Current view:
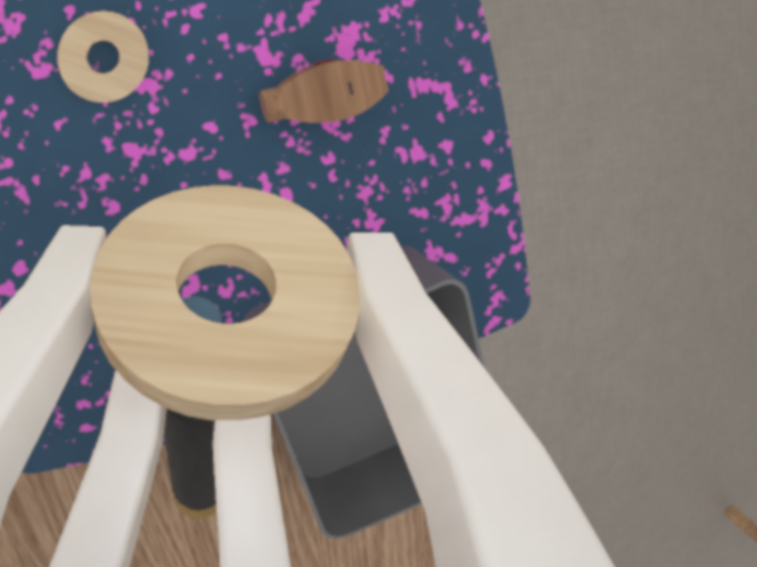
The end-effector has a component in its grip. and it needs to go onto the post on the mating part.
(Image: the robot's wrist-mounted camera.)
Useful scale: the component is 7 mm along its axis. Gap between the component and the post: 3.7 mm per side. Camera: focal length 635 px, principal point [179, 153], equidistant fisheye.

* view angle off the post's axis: 33°
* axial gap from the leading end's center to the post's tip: 0.1 cm
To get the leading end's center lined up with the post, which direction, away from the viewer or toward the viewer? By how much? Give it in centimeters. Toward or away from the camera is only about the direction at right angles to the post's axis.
0.3 cm toward
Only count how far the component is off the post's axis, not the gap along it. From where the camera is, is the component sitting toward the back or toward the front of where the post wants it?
back
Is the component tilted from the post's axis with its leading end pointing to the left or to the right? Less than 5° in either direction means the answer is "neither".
neither
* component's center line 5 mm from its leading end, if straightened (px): [224, 287]
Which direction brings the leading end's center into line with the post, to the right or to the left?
left
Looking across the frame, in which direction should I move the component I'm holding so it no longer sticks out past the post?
To the left.
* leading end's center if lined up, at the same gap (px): [192, 316]
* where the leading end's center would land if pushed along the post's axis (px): [224, 306]
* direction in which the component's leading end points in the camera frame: [-0.01, 0.74, 0.67]
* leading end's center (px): [224, 302]
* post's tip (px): [192, 320]
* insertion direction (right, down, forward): [0.04, 0.74, 0.67]
